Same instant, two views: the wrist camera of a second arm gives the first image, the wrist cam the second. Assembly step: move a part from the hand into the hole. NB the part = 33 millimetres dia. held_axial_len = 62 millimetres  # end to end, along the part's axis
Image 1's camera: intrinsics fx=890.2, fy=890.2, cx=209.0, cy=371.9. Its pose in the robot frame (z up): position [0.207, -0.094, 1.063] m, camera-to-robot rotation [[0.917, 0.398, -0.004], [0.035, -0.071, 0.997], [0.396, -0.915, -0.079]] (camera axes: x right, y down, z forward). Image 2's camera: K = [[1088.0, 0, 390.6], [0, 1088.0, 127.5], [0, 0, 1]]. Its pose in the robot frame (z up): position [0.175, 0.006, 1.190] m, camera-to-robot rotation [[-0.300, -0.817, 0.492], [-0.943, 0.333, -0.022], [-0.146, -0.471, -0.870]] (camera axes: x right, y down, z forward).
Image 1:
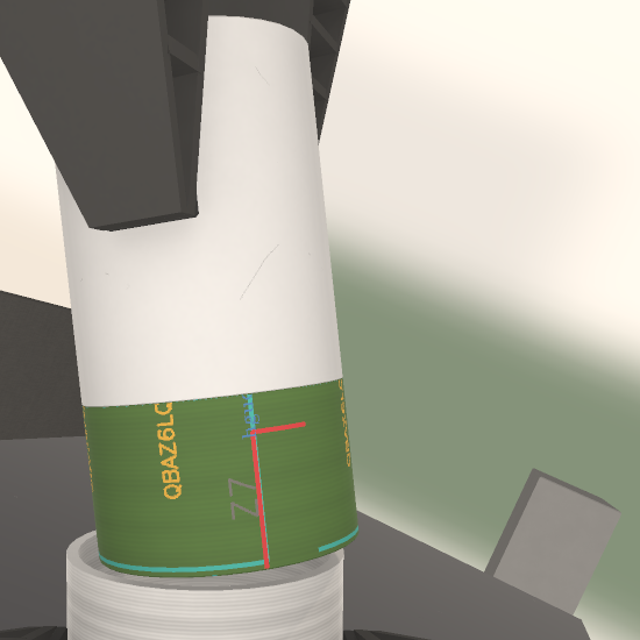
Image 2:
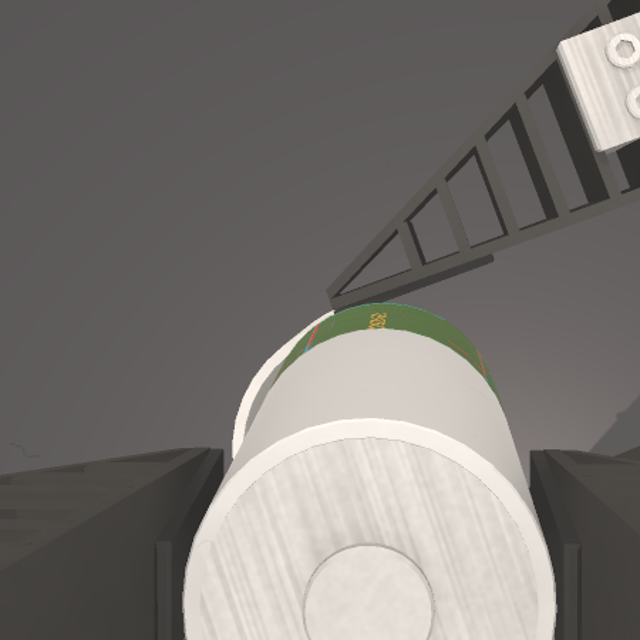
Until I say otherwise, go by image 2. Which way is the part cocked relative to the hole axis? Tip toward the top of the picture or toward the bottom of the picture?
Up

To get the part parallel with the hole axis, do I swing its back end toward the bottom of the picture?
No

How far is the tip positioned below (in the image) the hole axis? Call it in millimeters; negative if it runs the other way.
-5

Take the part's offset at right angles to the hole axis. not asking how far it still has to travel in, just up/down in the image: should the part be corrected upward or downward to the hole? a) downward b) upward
a

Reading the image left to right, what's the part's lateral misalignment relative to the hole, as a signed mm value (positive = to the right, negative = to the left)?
+4 mm
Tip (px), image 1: (229, 543)
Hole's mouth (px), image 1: (205, 547)
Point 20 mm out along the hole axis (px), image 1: (205, 398)
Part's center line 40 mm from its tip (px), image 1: (195, 231)
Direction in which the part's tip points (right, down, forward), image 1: [0.11, 0.99, 0.03]
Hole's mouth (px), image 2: (358, 448)
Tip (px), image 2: (384, 416)
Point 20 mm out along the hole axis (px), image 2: (351, 477)
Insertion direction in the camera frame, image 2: [0.02, 0.11, 0.99]
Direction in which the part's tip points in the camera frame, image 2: [0.02, -0.01, 1.00]
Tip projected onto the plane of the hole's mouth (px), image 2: (385, 414)
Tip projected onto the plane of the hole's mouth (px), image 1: (229, 558)

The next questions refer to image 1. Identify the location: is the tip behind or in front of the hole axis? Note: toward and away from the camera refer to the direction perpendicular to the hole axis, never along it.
In front
